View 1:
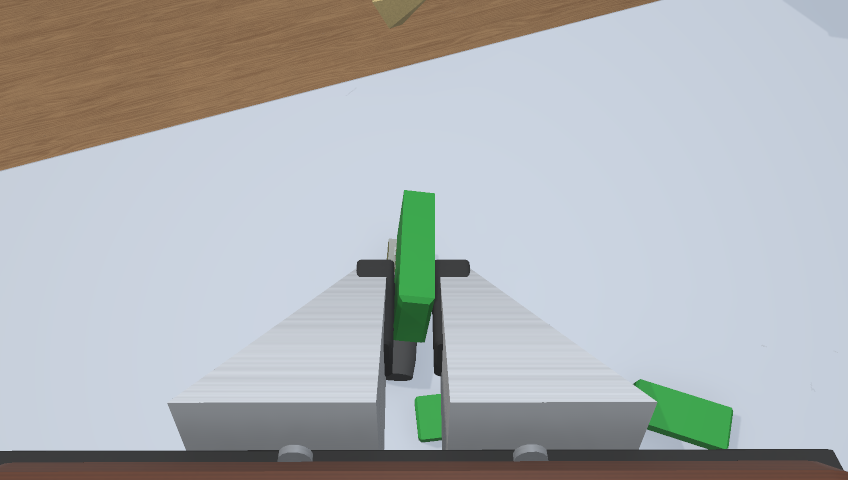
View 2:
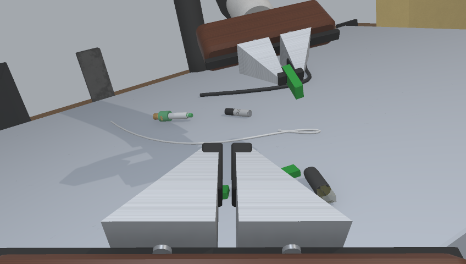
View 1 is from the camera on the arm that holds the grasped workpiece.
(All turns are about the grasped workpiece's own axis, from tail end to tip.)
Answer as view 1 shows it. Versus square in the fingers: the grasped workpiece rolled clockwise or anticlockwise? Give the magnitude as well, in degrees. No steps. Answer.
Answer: 7.1° clockwise

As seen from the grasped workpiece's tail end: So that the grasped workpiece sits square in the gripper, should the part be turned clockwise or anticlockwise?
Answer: anticlockwise
